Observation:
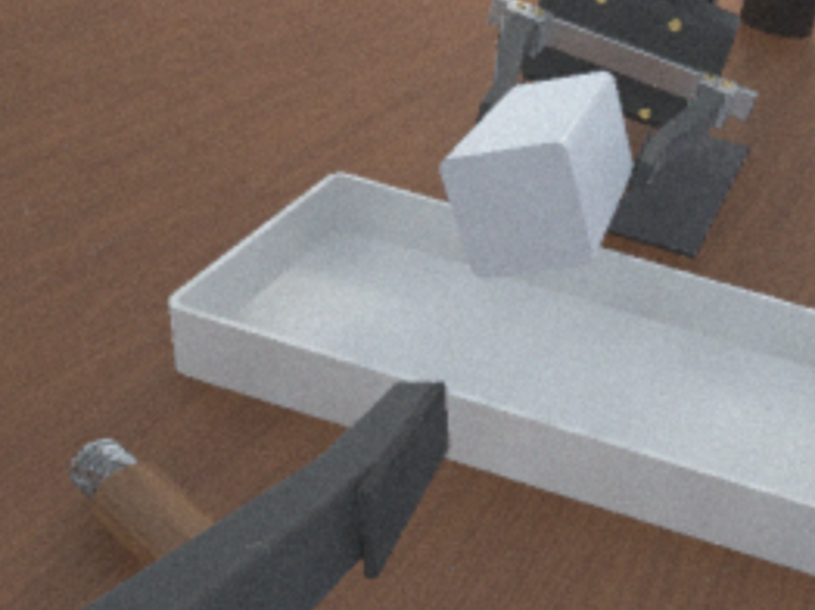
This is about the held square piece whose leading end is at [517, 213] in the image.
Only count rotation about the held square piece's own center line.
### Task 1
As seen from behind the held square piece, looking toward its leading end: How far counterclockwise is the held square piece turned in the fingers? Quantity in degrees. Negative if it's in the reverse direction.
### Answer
-30
